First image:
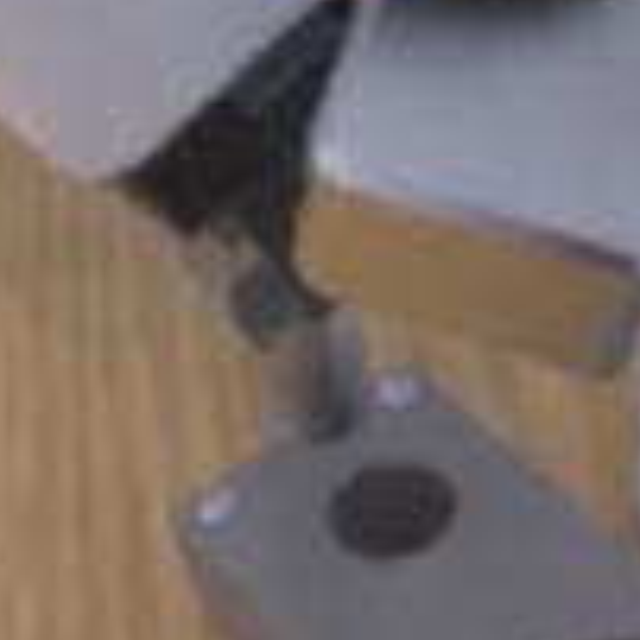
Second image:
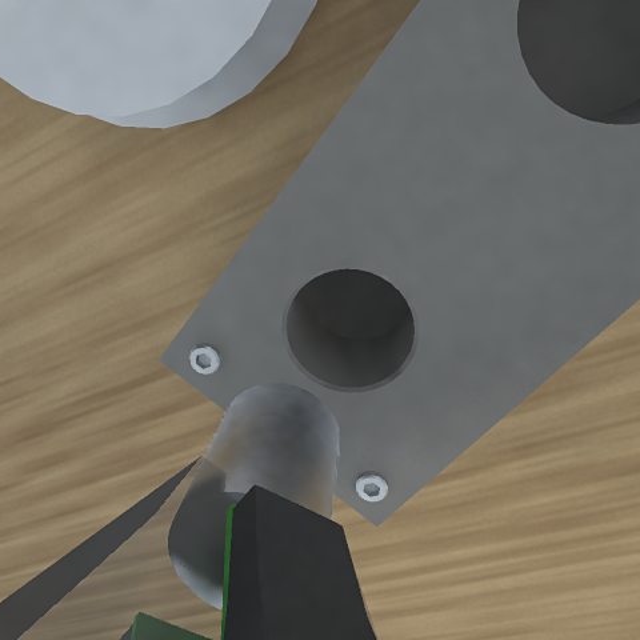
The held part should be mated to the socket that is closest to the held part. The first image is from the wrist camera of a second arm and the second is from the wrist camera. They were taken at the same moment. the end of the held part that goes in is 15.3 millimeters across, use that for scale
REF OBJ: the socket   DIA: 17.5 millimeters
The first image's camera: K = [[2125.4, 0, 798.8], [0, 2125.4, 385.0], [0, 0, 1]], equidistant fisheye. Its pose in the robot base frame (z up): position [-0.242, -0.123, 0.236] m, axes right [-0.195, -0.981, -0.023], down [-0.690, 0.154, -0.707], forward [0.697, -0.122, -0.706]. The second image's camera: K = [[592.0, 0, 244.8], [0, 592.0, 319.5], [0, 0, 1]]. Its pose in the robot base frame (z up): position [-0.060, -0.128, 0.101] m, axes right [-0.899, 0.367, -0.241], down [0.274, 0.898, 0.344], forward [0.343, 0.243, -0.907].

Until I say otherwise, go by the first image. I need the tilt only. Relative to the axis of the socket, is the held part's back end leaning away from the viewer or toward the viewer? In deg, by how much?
toward, 1 degree
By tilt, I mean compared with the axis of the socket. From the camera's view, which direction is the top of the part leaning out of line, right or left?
Left
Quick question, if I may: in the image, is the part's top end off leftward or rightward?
It is off 2° leftward.
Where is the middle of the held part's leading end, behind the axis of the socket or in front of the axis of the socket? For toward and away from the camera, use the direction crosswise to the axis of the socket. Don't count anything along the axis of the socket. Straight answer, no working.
behind
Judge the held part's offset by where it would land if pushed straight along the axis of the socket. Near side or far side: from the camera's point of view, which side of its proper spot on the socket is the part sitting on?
Far side
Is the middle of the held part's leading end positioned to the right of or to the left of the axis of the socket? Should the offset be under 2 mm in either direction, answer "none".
left
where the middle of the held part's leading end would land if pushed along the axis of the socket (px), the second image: [295, 394]
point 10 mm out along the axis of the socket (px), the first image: [380, 457]
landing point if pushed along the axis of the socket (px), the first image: [337, 460]
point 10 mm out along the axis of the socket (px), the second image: [341, 361]
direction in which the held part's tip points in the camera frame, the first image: [0.05, 0.69, 0.72]
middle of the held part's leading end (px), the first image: [323, 405]
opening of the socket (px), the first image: [392, 507]
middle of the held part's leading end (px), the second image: [281, 433]
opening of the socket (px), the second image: [348, 331]
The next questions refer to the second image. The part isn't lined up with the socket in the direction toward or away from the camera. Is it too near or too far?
Too far
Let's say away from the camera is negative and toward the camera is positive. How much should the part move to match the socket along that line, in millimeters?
+12 mm
